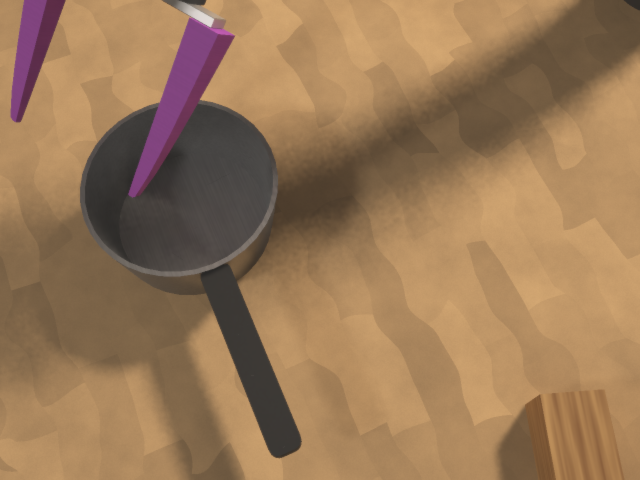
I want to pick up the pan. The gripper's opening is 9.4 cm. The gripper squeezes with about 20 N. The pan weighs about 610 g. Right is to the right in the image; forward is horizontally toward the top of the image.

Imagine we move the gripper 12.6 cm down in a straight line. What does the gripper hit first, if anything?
The pan
